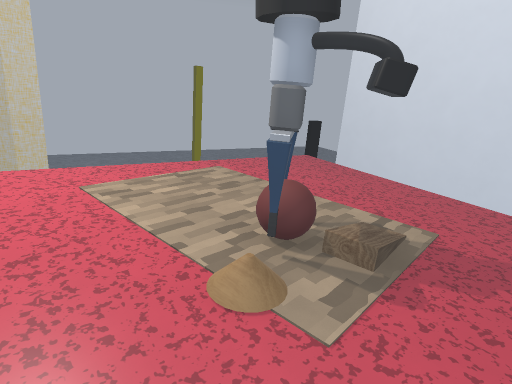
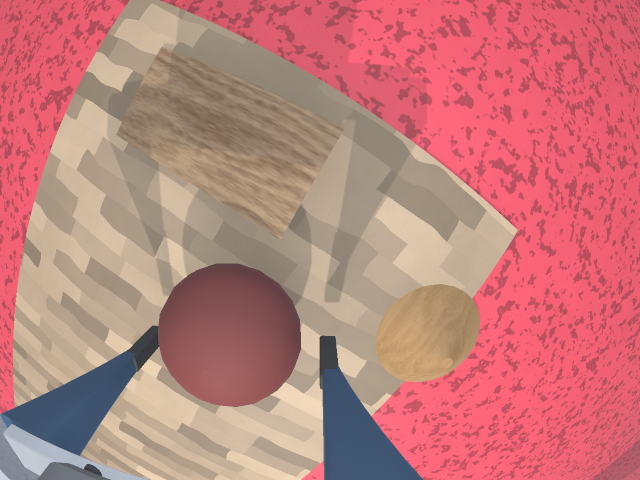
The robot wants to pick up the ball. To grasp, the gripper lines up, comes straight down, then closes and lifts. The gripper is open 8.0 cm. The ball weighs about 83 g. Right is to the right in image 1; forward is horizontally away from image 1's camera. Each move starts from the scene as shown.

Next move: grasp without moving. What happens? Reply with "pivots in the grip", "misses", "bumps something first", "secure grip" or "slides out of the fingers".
secure grip

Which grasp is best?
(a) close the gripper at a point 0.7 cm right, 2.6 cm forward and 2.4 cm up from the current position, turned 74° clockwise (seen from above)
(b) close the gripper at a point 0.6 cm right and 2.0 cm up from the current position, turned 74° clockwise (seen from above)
(b)

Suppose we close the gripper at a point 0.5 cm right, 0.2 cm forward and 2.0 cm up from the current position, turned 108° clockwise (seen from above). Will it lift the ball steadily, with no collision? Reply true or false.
true

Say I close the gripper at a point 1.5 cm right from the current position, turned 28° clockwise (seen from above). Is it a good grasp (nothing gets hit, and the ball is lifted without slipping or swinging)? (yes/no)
yes
